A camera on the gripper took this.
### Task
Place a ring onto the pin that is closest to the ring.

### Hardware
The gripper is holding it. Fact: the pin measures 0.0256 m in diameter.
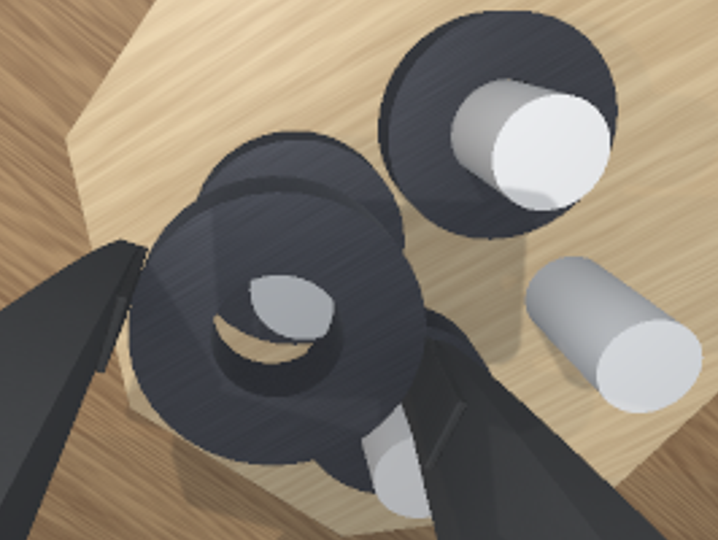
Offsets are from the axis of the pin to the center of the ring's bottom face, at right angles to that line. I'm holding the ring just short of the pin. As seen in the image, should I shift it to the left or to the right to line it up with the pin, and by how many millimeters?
To the right, 7.8 mm

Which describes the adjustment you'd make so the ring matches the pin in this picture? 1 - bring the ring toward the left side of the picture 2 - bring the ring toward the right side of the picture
2

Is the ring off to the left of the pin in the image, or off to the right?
It's off to the left.
